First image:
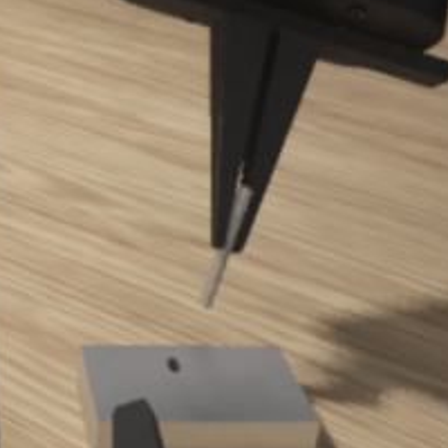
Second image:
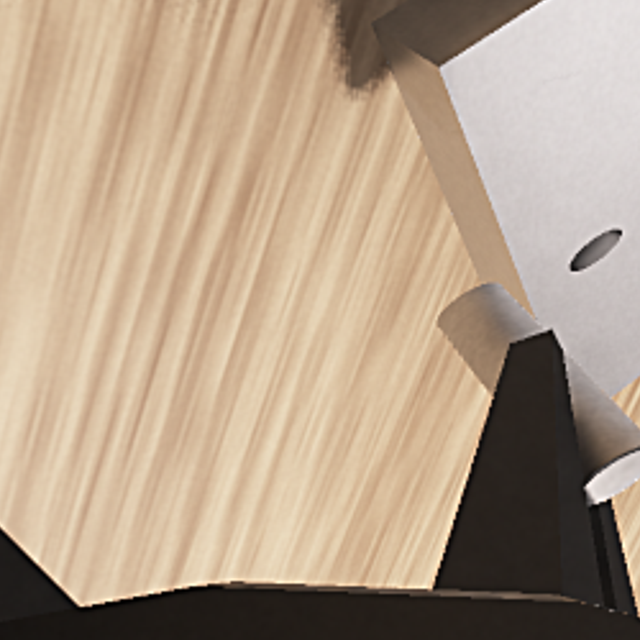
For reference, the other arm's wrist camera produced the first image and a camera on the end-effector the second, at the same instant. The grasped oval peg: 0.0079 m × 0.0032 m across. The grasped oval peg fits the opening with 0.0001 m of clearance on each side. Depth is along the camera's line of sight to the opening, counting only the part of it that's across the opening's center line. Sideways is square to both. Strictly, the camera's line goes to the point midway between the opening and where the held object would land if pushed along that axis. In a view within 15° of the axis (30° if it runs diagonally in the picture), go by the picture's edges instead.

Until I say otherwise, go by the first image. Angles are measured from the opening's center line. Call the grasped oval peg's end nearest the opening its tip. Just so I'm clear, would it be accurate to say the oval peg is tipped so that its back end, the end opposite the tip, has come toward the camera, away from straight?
No
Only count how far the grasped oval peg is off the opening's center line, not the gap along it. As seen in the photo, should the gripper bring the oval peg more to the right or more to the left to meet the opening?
It should bring it more to the left.
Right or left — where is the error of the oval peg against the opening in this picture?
Right
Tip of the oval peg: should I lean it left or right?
Right.
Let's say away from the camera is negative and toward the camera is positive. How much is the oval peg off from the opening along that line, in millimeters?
-22.1 mm
